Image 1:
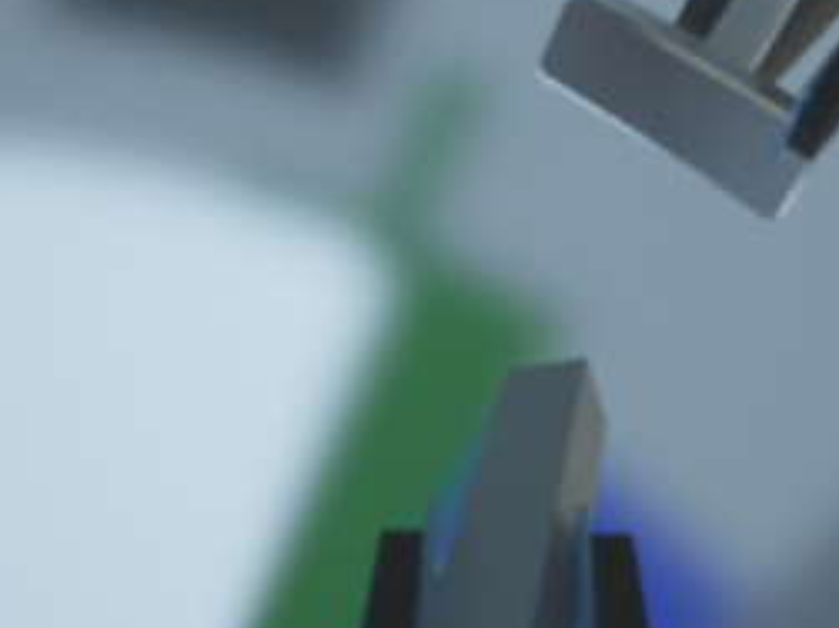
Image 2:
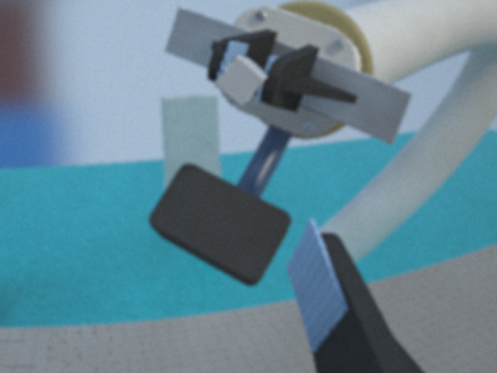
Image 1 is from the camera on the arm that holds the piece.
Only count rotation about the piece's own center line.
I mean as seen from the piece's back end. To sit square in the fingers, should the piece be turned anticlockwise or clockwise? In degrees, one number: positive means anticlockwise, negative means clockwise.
-18
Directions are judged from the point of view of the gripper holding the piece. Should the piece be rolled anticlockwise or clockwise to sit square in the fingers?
Clockwise
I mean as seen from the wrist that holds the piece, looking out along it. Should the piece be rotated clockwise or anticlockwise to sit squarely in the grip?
Clockwise
